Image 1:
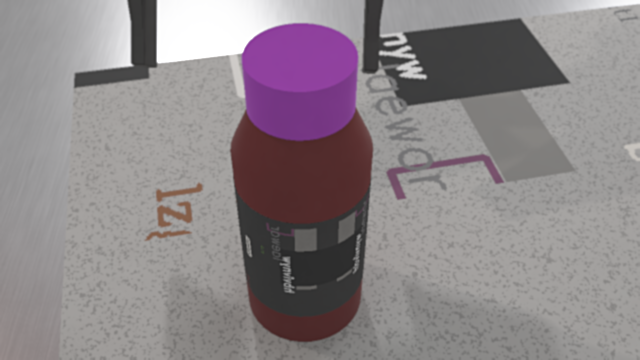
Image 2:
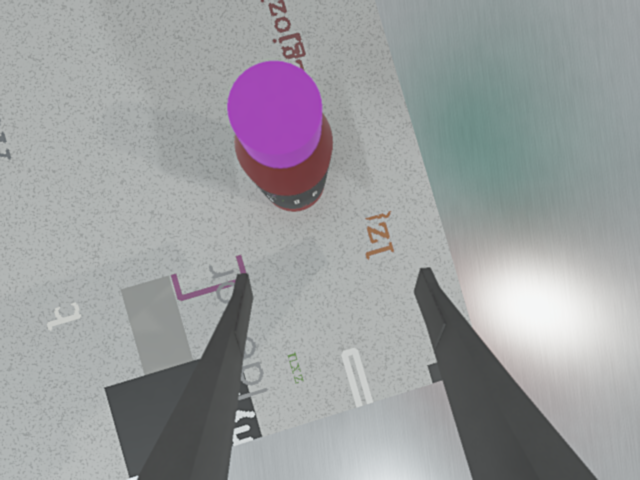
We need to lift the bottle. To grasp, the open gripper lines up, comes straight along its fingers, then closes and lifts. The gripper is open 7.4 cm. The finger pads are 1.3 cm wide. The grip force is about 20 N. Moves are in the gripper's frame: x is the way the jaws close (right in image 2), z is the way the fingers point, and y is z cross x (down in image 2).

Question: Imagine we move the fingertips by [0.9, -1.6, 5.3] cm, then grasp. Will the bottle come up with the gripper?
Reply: No

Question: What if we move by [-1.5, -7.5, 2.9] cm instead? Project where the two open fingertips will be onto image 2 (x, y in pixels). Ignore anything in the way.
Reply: [191, 86] and [393, 83]

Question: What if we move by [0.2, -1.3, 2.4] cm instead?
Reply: [258, 229] and [410, 225]

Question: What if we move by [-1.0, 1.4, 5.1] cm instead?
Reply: [250, 239] and [371, 235]
